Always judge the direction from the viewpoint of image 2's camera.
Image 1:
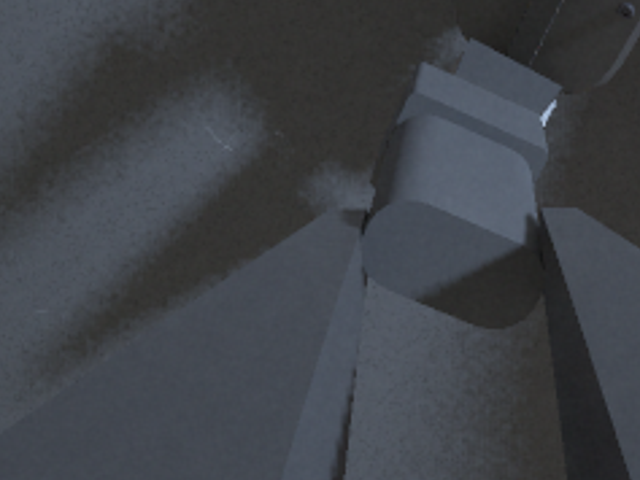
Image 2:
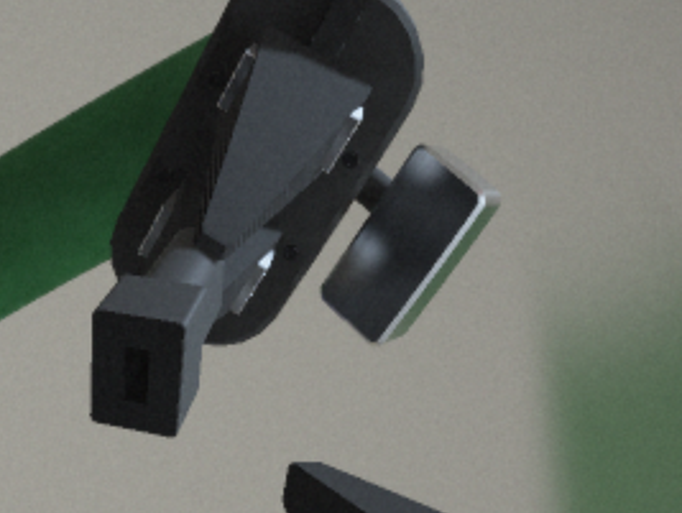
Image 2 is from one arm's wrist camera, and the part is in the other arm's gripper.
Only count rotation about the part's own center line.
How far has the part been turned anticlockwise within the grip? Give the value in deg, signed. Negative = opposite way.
25
